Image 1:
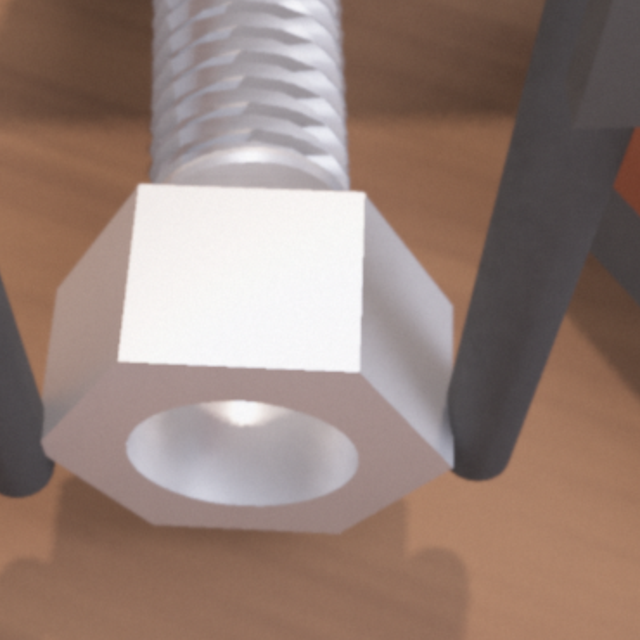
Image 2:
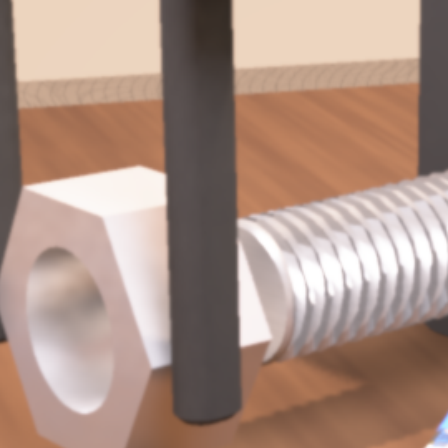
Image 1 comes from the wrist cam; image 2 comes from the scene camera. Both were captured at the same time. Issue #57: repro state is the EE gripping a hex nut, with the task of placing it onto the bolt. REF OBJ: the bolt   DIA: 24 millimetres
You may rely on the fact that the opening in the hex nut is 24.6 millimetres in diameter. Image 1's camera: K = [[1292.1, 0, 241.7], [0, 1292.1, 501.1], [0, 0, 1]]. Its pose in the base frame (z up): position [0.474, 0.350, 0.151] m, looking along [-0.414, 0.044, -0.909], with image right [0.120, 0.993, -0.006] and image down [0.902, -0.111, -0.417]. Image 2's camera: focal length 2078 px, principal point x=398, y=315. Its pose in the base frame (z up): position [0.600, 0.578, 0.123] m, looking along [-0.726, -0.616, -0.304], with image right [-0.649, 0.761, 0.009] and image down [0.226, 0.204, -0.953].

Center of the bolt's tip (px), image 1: x=250, y=222
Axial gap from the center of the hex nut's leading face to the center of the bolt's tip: 11 mm
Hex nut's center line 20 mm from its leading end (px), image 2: x=71, y=329
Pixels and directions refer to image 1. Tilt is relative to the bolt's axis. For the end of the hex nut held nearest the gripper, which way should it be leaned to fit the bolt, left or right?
right
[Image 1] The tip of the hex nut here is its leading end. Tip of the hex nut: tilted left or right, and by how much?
Right by 4°
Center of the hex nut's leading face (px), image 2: x=186, y=303
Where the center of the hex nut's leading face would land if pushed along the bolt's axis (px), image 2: x=241, y=289
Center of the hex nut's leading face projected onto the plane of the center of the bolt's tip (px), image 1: x=252, y=217
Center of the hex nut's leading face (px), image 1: x=253, y=295
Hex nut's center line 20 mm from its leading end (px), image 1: x=242, y=454
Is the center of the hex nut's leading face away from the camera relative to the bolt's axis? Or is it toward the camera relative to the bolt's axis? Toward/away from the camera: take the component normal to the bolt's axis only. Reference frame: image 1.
Toward
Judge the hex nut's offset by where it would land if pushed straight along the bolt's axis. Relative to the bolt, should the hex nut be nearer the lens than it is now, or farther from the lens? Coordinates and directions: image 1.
Farther
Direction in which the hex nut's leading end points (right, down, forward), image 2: [0.78, -0.19, 0.60]
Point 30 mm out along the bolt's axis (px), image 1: x=254, y=452
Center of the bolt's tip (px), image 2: x=241, y=295
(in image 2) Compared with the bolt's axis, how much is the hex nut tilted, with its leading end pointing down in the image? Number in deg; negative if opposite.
1
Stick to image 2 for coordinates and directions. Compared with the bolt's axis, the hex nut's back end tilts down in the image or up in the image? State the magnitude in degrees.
Up, 1°
